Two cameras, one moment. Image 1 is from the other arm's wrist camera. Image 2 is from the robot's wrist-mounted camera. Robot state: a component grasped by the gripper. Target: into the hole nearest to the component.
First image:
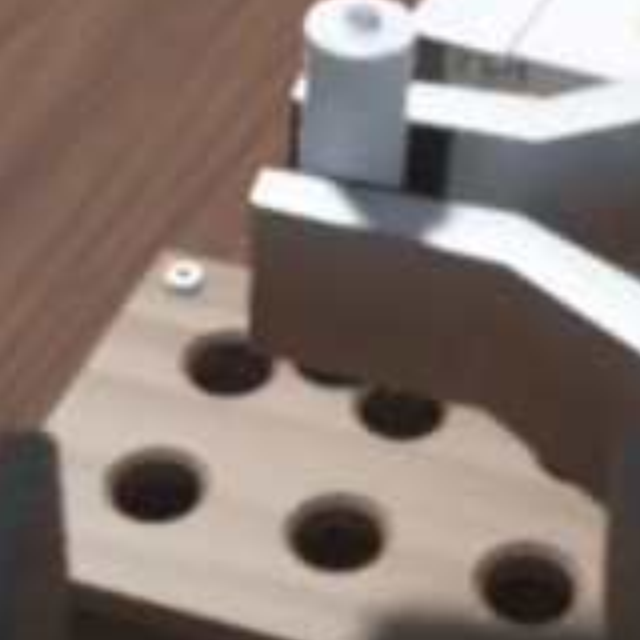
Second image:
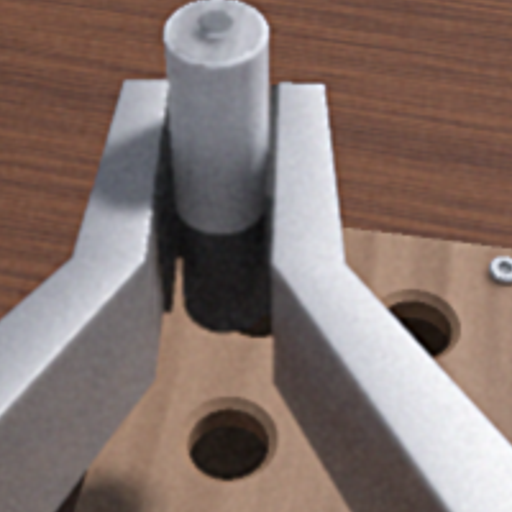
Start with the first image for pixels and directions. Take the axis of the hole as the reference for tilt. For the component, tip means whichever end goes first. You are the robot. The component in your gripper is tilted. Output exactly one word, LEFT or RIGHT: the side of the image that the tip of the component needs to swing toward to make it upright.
RIGHT
